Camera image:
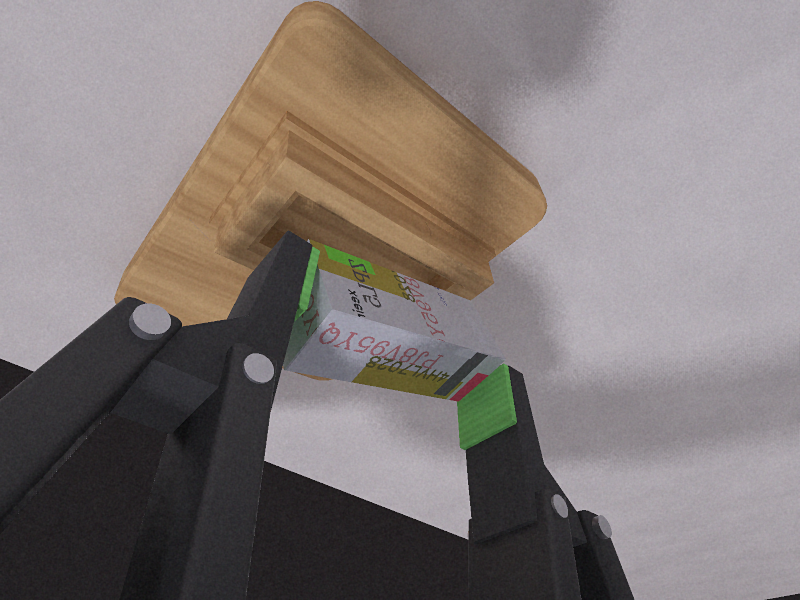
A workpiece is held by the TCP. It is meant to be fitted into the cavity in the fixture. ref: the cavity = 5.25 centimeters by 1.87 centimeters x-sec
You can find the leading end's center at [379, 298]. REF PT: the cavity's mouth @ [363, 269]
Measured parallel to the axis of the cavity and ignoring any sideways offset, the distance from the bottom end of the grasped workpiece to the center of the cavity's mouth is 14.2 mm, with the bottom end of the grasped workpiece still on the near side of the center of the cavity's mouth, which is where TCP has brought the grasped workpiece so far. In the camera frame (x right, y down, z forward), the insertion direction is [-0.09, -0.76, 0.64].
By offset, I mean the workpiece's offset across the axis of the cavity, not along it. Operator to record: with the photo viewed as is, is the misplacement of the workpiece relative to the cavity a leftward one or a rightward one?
Rightward
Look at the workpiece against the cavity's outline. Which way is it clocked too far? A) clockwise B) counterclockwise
B
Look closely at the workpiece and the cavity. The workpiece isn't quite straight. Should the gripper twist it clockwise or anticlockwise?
clockwise
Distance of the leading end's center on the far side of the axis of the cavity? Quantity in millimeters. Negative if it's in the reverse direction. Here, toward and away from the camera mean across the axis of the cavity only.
-4.2
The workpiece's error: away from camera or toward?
Toward the camera.
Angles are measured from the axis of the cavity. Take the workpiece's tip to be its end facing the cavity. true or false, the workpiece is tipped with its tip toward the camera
false
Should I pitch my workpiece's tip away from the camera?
No.
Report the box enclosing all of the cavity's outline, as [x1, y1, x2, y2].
[258, 200, 455, 321]
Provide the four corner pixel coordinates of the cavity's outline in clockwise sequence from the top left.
[298, 200], [455, 288], [412, 321], [258, 247]
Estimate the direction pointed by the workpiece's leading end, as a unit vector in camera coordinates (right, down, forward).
[-0.33, -0.69, 0.65]
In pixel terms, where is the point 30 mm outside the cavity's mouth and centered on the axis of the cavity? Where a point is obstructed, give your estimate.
[368, 362]
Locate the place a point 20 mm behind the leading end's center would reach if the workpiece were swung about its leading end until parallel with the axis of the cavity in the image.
[385, 366]
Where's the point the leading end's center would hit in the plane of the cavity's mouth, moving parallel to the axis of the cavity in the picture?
[376, 257]
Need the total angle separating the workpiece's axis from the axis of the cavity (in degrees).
14°
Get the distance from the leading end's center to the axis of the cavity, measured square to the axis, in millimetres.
5.5 mm
